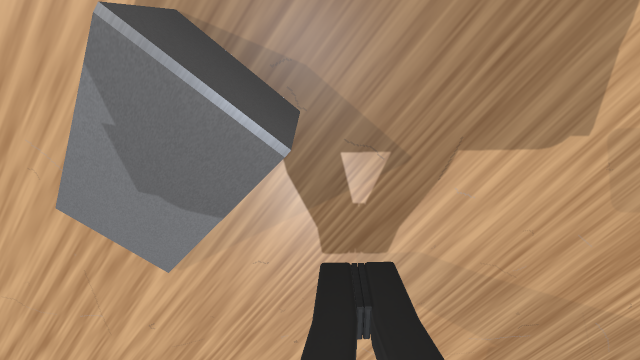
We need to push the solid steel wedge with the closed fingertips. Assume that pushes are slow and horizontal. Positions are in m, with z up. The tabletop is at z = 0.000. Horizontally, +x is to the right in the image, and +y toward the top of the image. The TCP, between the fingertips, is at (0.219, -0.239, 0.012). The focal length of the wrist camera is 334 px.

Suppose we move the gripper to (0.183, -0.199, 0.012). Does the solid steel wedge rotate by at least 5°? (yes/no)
yes

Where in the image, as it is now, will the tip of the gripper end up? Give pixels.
(224, 156)

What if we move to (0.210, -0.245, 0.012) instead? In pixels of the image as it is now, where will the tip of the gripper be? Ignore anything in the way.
(326, 290)

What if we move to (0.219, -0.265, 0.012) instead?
(353, 335)

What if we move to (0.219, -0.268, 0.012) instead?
(352, 342)
